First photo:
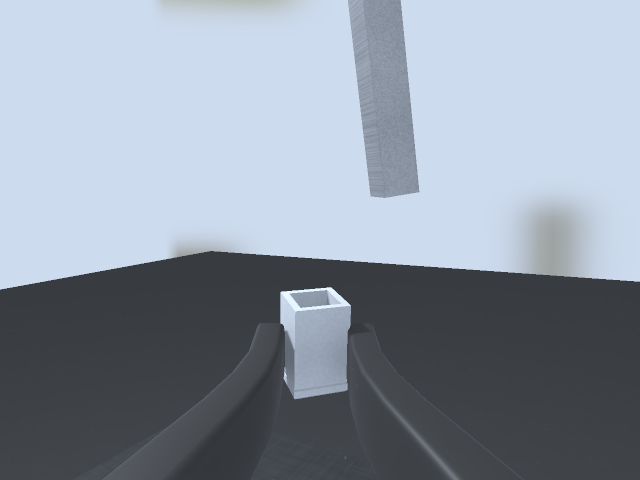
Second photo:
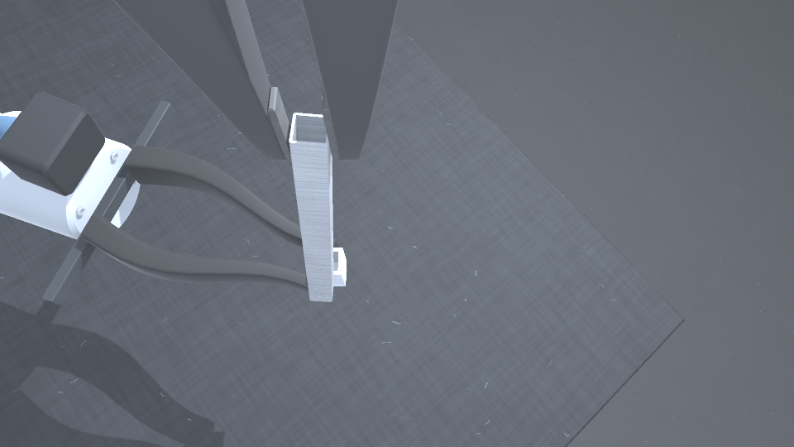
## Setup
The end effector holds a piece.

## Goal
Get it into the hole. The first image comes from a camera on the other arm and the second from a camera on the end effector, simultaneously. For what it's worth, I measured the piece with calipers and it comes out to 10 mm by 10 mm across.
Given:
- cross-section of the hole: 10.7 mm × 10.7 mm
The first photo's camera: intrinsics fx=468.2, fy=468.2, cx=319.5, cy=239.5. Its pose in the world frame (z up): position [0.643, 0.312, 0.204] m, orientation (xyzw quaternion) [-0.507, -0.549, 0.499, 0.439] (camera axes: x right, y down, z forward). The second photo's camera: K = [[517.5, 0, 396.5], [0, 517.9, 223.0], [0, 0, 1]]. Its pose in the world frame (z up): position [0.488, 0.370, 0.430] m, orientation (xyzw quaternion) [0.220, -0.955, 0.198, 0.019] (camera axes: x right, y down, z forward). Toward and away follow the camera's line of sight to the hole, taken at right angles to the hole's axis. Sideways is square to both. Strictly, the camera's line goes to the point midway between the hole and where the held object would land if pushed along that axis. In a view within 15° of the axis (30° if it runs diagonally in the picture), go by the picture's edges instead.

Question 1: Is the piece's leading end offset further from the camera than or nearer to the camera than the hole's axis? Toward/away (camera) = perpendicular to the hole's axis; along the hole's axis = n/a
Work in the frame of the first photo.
Further

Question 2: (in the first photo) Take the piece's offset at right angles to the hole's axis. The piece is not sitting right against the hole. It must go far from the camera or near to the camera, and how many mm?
Near to the camera, by 10.4 mm.

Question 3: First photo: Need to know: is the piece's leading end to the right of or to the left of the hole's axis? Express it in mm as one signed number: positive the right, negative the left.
19.7

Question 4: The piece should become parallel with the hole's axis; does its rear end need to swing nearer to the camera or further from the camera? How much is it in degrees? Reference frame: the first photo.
Nearer, 2°

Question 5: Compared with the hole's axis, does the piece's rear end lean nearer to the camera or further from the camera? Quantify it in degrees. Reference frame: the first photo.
Further, 2°
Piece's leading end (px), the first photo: [394, 194]
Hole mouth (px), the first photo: [314, 298]
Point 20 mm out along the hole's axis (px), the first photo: [316, 222]
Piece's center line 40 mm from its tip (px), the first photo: [377, 35]
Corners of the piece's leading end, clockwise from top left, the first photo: [369, 196], [402, 190], [420, 191], [385, 197]
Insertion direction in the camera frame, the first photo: [-0.02, 0.97, 0.23]
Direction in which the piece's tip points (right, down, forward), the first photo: [0.13, 0.98, 0.17]
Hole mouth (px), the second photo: [327, 261]
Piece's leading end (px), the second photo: [321, 290]
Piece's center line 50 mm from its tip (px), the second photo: [318, 240]
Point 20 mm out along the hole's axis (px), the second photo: [322, 248]
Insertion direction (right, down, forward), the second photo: [0.00, 0.36, 0.93]
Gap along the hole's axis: 26.5 mm
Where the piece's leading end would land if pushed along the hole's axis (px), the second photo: [329, 303]
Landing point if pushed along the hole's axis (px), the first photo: [388, 289]

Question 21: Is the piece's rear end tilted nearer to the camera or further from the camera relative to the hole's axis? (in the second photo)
Further

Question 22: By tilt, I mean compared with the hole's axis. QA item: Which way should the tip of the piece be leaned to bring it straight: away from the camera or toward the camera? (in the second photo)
The tip should be leaned 4° away from the camera.
